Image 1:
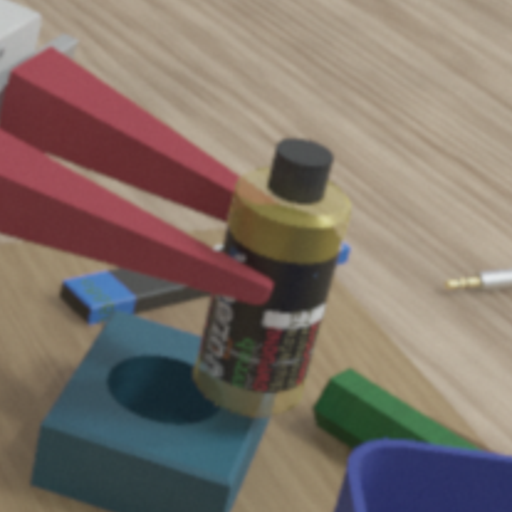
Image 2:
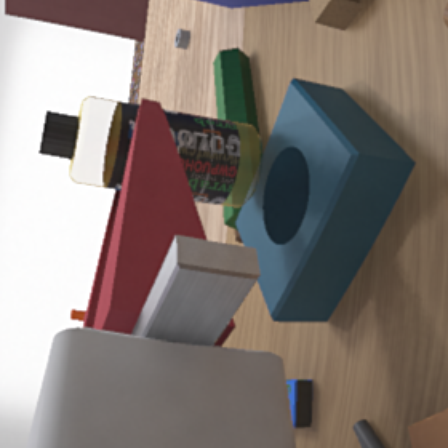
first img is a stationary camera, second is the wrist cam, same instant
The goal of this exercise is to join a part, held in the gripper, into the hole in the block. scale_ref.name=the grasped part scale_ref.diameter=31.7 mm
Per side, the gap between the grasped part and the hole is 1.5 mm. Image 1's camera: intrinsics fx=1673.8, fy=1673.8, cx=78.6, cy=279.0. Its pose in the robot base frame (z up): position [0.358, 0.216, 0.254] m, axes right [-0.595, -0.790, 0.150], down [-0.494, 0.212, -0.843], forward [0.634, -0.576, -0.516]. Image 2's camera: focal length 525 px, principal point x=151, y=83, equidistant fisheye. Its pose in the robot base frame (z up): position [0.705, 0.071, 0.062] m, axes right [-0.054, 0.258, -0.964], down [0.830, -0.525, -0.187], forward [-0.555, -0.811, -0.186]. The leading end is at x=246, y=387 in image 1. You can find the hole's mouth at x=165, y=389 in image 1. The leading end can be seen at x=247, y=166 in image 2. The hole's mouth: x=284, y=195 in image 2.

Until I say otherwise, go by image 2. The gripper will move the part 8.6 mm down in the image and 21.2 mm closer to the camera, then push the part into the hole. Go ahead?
Yes. It's already straight, so go ahead.
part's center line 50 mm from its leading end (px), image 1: x=283, y=240
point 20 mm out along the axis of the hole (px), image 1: x=177, y=332
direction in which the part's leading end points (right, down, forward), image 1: [-0.15, 0.84, 0.52]
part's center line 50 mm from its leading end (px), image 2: x=118, y=145
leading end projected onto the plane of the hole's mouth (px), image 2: x=263, y=168
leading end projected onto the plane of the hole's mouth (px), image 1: x=241, y=406
